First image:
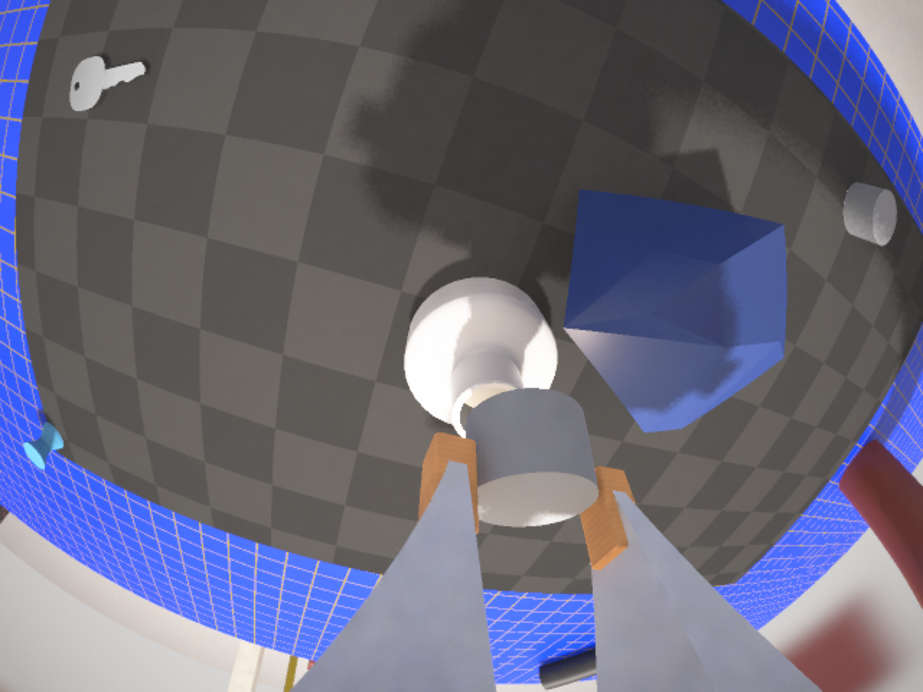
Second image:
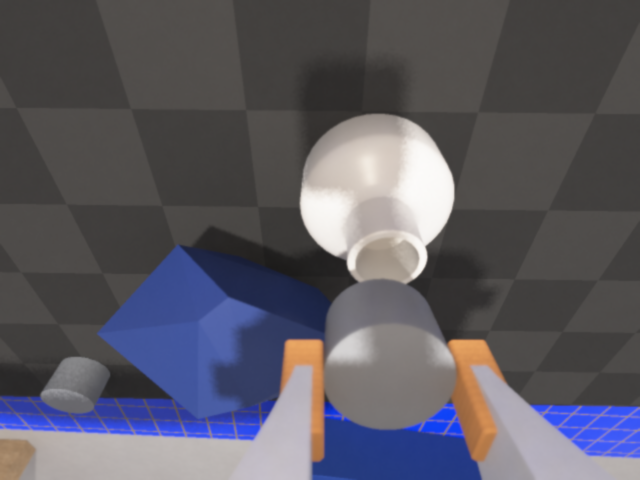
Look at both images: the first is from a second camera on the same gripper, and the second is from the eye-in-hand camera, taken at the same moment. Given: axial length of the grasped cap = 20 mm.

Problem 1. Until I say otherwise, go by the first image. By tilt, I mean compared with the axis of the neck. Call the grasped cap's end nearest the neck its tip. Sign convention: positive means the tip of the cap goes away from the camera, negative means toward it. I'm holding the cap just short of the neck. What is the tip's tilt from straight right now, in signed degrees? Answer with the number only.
-16

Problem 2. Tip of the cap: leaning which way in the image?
Right

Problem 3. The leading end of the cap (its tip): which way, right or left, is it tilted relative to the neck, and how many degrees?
Right, 8°

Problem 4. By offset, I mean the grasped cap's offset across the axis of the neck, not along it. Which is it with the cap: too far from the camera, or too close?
Too close to the camera, 5.9 mm.

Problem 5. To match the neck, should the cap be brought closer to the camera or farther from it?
Farther

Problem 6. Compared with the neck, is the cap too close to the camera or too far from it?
Too close

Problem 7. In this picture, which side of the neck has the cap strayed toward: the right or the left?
It has strayed toward the right.

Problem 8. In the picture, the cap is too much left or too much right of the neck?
Too much right

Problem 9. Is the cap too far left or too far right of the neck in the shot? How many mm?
Right, 7.5 mm
